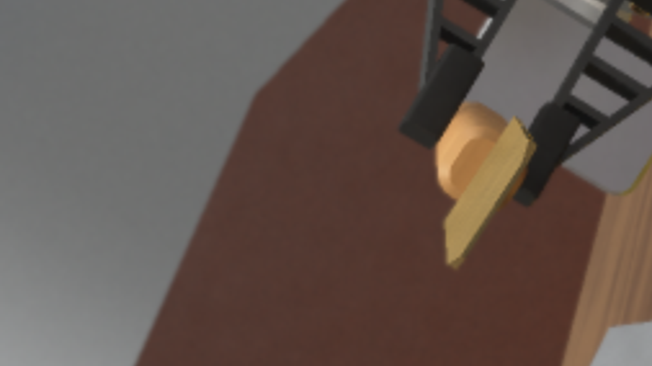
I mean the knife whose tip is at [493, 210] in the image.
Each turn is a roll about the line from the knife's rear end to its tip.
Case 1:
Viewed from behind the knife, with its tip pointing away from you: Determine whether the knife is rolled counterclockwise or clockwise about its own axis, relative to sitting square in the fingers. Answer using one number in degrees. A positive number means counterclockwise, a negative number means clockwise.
1

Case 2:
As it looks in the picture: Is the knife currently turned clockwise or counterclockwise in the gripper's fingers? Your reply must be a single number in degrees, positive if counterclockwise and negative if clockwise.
-1

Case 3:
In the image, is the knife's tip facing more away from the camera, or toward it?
Toward
